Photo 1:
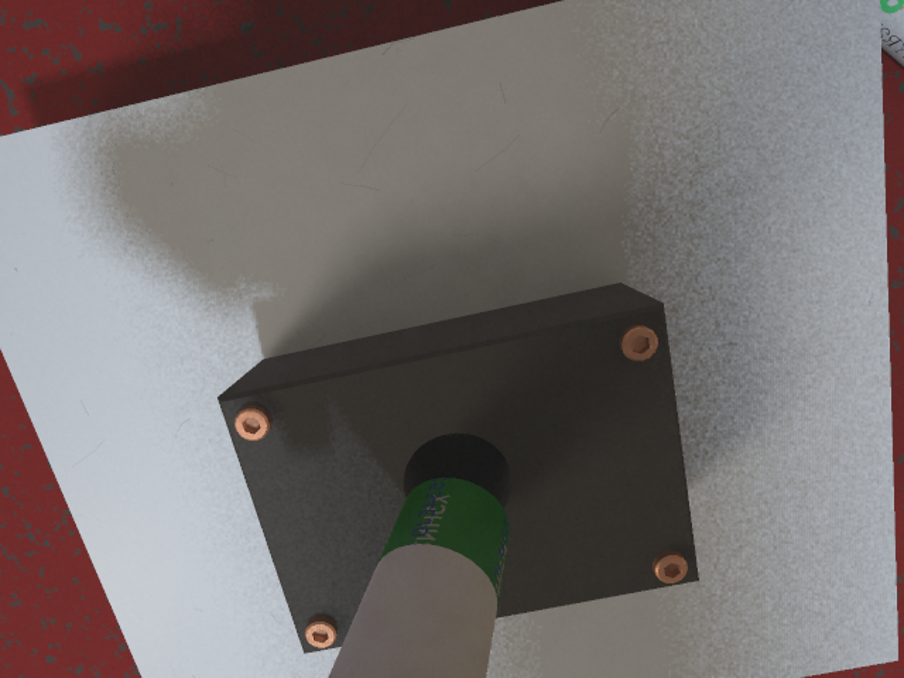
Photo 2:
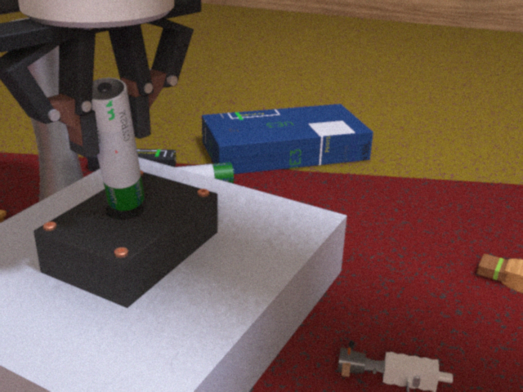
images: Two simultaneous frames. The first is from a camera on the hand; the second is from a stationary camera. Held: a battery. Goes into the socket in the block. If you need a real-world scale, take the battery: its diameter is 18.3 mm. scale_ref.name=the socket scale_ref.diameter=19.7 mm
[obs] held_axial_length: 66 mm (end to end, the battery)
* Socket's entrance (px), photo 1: (457, 483)
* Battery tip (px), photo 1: (455, 521)
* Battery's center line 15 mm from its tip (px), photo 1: (434, 592)
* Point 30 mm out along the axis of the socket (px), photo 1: (460, 599)
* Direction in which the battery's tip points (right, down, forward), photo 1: [0.21, -0.39, 0.90]
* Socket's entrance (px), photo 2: (124, 209)
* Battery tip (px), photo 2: (126, 198)
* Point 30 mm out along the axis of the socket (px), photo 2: (119, 156)
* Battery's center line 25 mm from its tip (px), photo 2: (118, 160)
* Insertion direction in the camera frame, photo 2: [-0.02, 0.88, 0.48]
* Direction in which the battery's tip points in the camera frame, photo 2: [0.00, 0.72, 0.69]
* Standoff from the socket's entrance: 8 mm
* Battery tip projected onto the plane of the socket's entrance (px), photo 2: (127, 211)
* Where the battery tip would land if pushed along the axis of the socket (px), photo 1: (455, 497)
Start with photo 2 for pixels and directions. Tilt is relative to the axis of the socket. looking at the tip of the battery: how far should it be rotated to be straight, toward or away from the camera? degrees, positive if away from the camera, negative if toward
-14.5°
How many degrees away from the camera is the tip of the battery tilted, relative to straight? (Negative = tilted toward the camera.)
14.5°
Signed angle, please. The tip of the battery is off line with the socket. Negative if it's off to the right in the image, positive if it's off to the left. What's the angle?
-4.3°
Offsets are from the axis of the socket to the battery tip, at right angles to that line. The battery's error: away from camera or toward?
Toward the camera.
